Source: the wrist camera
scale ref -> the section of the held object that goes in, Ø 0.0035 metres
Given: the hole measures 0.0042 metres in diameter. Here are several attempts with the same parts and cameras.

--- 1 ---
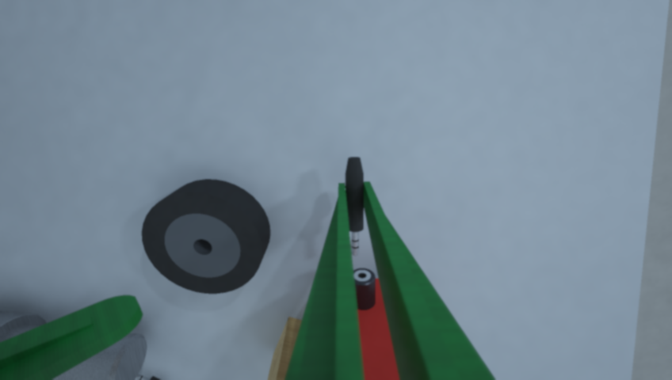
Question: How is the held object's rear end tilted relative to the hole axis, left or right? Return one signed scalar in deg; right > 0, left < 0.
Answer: 1.5
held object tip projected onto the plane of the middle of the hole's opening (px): [355, 268]
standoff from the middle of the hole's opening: 7.9 mm

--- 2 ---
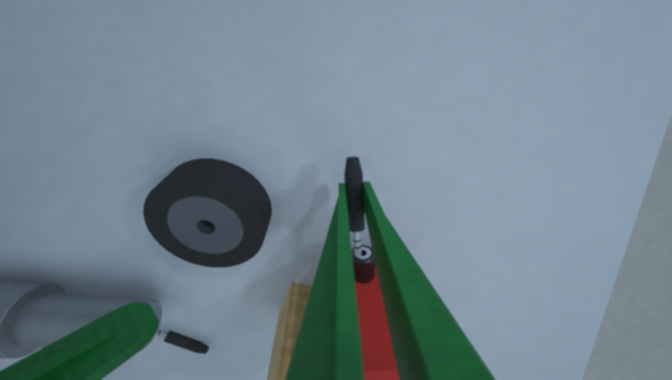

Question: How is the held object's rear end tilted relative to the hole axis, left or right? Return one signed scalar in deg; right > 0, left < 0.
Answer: -1.6
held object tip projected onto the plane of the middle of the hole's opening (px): [357, 256]
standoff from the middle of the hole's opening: 1.5 mm

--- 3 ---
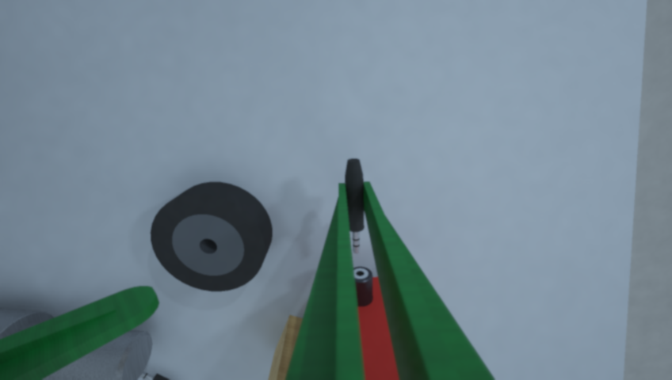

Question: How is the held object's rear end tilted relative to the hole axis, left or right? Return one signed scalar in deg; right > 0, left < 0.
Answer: 0.5
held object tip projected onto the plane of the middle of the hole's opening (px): [357, 270]
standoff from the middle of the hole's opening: 10.5 mm

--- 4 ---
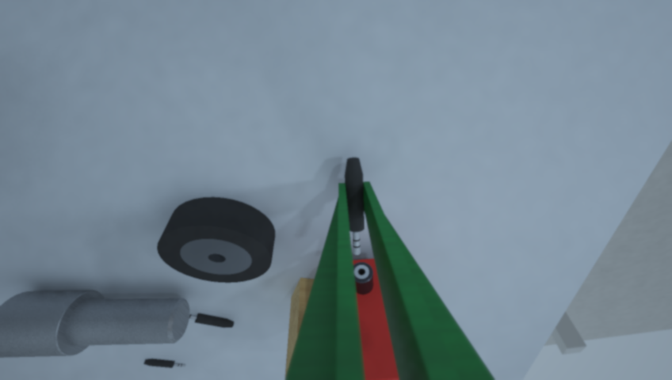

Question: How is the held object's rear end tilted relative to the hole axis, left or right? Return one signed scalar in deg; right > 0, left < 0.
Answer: 3.0
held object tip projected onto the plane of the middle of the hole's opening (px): [359, 273]
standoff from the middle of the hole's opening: 20.0 mm

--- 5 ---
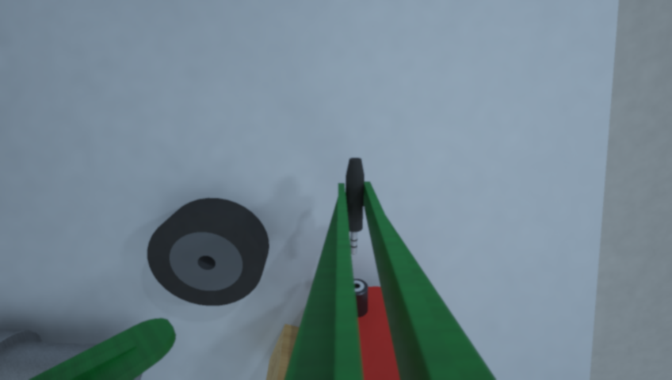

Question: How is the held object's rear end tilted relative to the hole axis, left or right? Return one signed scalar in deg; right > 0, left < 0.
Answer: 2.0
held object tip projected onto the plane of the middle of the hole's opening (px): [354, 287]
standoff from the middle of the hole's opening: 20.5 mm

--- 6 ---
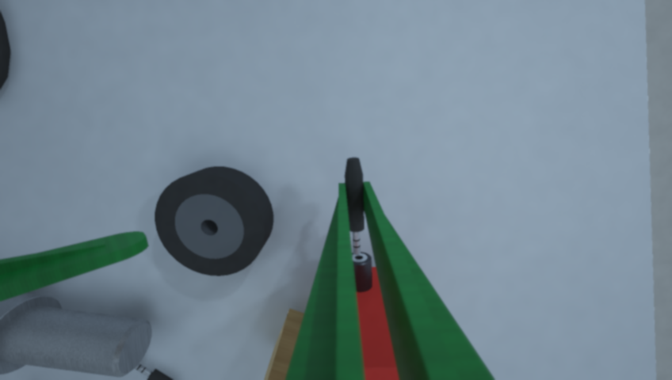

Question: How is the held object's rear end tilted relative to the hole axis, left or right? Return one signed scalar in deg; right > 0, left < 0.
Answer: 0.5
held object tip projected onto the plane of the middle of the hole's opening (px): [357, 257]
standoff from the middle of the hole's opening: 1.9 mm

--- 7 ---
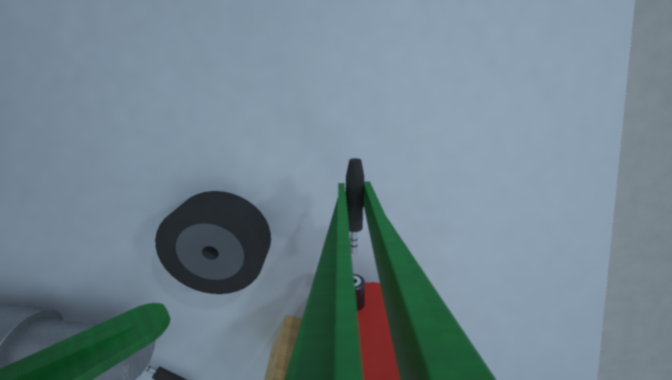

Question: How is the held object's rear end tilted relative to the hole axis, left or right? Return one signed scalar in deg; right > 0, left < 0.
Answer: 1.6
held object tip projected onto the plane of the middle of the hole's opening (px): [354, 284]
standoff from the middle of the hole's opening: 19.7 mm

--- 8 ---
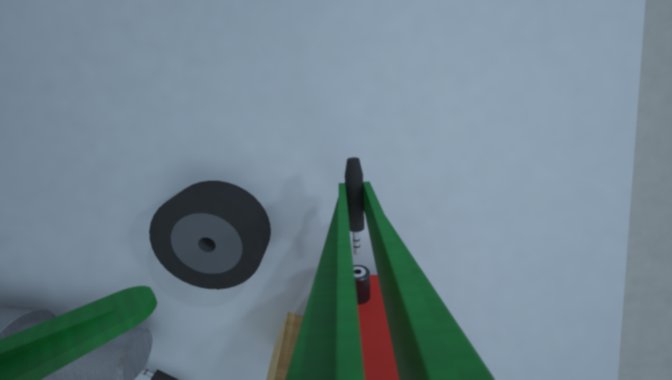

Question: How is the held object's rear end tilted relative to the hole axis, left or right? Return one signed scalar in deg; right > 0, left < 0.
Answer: 0.0
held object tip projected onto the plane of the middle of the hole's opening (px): [357, 271]
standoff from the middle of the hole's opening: 10.6 mm
